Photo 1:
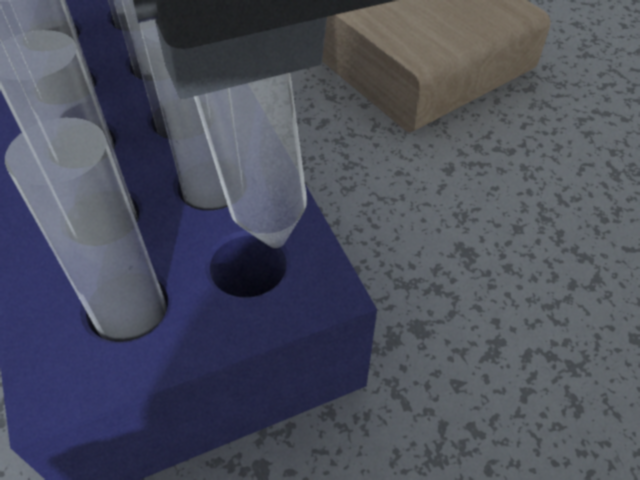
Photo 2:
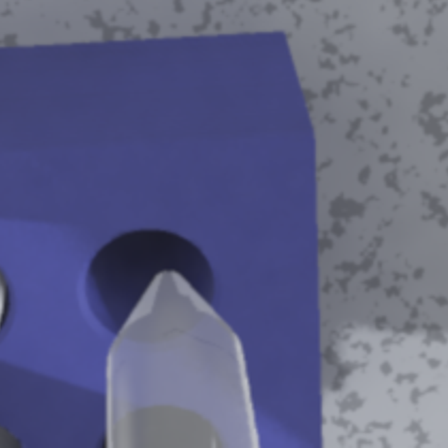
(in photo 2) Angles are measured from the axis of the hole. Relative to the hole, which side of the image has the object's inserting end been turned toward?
Left
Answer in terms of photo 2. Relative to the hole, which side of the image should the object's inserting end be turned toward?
Right
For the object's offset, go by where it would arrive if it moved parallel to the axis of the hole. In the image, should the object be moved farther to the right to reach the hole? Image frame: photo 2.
No
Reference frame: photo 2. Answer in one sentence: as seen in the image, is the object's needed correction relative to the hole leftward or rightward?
Its needed correction is leftward.
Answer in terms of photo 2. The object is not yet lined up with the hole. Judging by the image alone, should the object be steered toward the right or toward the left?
Toward the left
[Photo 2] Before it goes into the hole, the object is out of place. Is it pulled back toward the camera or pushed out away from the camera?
Pulled back
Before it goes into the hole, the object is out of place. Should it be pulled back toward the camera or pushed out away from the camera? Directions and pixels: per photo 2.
Pushed out
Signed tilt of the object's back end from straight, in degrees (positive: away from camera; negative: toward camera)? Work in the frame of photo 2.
+5°
